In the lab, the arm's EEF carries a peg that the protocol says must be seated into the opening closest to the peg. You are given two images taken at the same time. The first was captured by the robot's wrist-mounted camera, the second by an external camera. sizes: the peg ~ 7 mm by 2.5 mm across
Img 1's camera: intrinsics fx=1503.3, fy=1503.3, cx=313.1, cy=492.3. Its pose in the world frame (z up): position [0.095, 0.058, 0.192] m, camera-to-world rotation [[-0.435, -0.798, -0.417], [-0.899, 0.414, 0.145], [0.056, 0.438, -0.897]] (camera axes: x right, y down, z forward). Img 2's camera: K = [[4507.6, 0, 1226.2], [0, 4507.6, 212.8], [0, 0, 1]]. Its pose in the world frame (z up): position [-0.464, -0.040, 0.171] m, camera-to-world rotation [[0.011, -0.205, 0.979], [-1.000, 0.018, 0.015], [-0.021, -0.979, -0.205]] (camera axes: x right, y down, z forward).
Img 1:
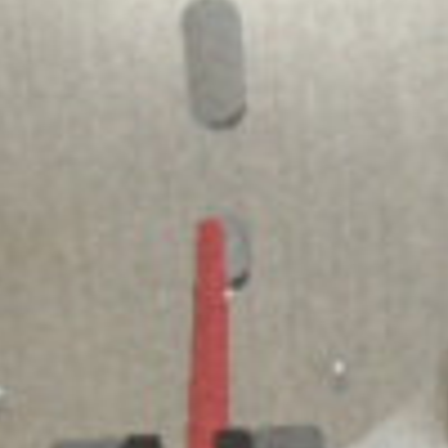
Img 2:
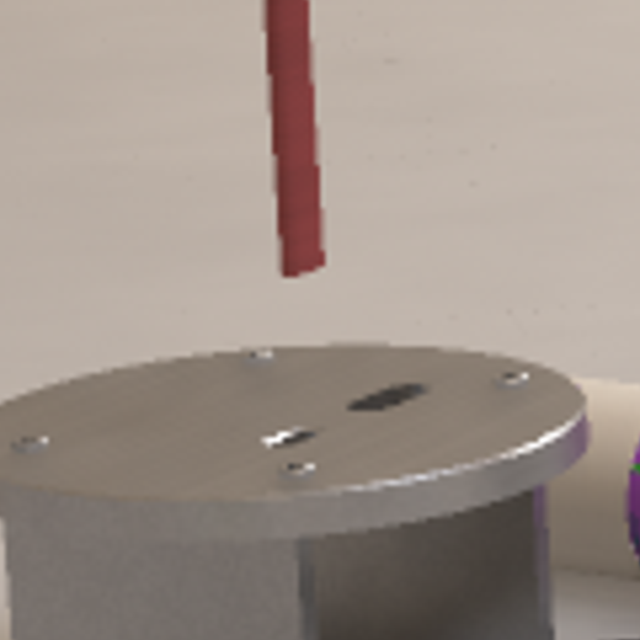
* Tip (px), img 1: (211, 255)
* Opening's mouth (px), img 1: (229, 256)
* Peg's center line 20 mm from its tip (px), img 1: (210, 327)
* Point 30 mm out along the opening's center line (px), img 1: (231, 357)
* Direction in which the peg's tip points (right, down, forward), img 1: [-0.06, -0.44, 0.90]
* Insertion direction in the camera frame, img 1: [-0.06, -0.44, 0.90]
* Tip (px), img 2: (303, 270)
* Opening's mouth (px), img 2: (292, 437)
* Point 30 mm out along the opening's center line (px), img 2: (276, 189)
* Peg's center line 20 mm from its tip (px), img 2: (292, 105)
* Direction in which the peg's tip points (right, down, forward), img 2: [0.02, 0.98, 0.20]
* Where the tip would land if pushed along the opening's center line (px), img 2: (313, 424)
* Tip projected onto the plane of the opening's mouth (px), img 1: (212, 201)
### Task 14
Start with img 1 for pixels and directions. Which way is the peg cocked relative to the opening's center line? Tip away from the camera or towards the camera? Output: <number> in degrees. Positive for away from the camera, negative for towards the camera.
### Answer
0.0
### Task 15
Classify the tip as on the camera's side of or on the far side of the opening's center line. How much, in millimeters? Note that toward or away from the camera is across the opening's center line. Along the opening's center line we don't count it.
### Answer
6 mm to the camera's side
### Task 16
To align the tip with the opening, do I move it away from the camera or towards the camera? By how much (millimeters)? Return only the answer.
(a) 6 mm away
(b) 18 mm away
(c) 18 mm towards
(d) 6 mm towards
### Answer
a
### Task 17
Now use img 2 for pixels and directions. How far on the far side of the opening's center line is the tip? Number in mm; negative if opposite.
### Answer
+6
